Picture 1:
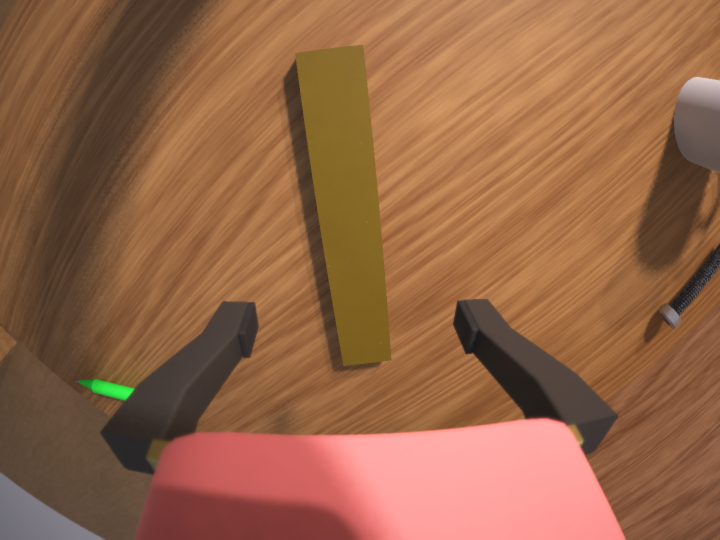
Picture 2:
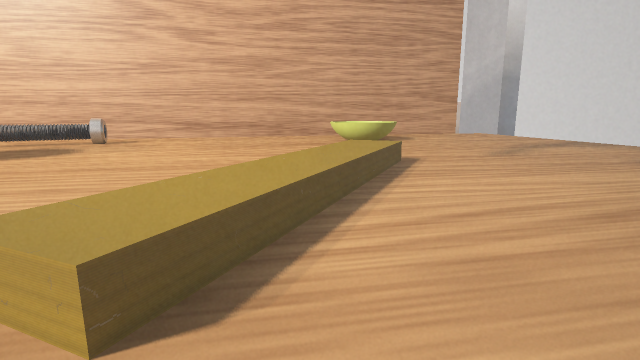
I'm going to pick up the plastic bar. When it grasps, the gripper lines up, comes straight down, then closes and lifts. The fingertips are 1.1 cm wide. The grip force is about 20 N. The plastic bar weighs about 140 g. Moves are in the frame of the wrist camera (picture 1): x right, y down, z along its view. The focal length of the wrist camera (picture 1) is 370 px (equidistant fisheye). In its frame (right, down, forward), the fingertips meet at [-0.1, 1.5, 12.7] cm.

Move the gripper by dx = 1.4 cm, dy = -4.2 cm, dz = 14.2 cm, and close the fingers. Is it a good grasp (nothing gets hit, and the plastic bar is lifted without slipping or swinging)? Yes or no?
No

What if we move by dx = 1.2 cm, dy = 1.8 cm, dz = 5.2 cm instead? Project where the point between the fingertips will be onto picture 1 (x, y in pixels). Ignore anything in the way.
[382, 339]

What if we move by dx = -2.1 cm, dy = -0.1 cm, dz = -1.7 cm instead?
[289, 317]

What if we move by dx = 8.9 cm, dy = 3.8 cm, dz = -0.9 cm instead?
[586, 406]

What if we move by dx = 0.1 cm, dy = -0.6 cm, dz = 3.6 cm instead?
[360, 292]
